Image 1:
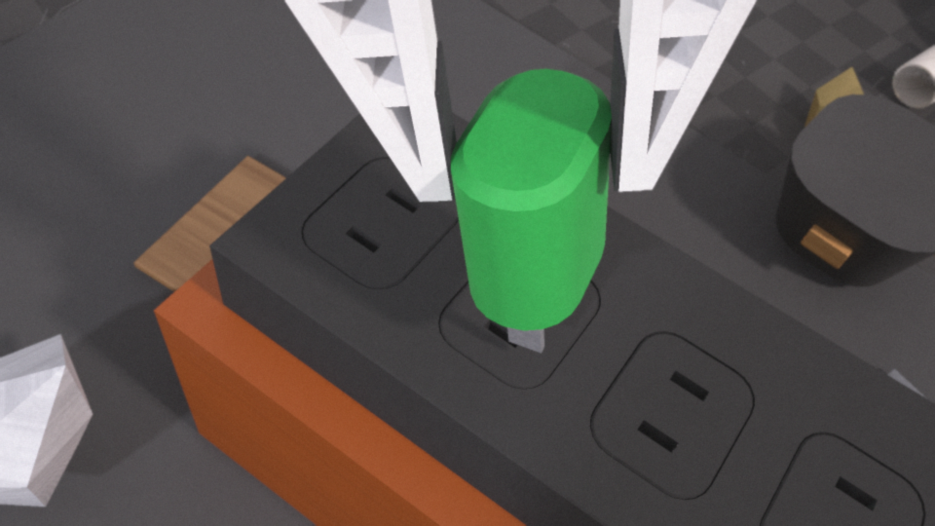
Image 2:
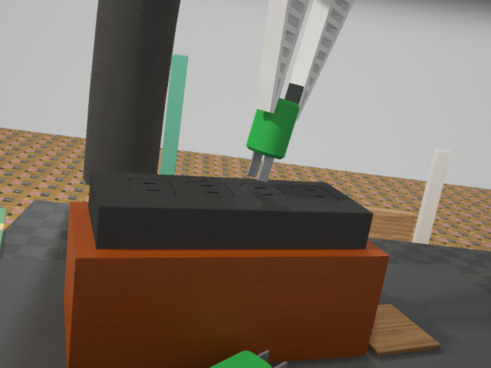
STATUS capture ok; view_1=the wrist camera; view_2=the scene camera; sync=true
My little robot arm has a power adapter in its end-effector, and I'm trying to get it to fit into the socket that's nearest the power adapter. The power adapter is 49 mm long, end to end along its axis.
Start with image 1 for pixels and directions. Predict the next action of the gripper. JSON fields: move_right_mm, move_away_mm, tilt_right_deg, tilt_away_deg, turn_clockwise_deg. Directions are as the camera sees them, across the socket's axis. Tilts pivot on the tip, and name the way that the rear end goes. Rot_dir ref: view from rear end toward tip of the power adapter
{"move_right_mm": -3.8, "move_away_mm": 4.3, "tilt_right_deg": 12, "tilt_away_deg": 1, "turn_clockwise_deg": 10}
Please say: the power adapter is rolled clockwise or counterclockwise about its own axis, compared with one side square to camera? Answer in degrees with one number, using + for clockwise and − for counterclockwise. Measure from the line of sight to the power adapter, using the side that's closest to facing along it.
25.2
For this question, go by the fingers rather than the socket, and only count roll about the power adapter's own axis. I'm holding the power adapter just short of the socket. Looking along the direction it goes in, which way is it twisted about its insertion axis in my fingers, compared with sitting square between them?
Clockwise
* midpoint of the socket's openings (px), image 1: (521, 310)
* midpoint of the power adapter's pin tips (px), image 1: (540, 317)
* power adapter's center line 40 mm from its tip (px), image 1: (533, 171)
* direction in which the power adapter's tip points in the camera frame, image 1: [0.09, 0.59, 0.81]
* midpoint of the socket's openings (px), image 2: (264, 191)
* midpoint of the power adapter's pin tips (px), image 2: (256, 178)
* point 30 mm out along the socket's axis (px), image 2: (271, 142)
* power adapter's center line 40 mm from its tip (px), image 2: (276, 114)
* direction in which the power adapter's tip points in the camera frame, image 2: [-0.29, 0.95, 0.12]
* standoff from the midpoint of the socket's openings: 0.66 cm
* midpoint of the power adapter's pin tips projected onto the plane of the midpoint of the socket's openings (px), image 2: (254, 189)
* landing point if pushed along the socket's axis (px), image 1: (534, 334)
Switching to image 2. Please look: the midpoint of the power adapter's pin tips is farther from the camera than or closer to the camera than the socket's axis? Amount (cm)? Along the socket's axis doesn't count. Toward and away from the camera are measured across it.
farther, 0.08 cm
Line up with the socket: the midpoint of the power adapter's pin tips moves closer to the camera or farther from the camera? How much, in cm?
closer, 0.08 cm
